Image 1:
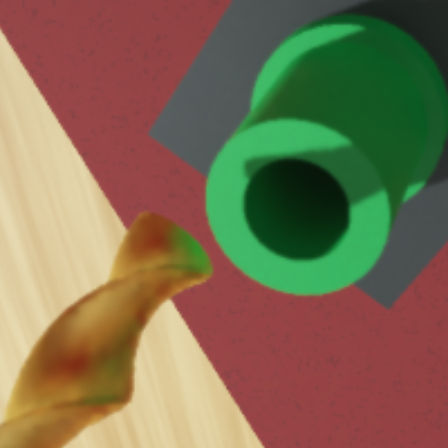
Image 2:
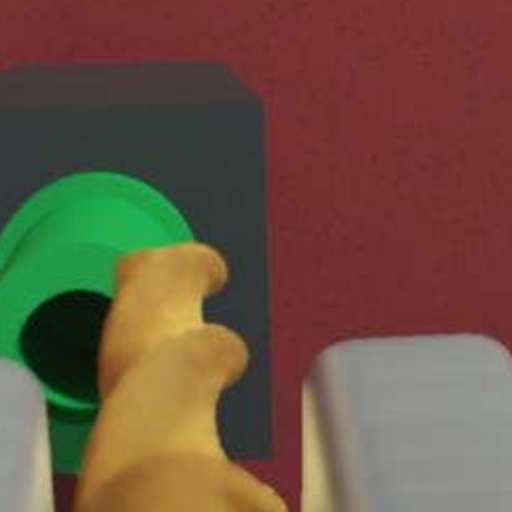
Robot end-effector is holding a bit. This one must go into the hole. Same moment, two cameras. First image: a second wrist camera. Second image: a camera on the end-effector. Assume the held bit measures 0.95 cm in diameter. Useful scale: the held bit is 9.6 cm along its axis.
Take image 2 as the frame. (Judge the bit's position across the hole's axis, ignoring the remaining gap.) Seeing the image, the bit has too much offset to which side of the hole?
The right
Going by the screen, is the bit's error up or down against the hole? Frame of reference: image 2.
The error is up on the screen.
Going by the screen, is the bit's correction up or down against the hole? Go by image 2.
The correction is down on the screen.
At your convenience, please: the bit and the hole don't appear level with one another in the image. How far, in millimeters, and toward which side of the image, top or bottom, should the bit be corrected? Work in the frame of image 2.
Toward the bottom, 8.2 mm
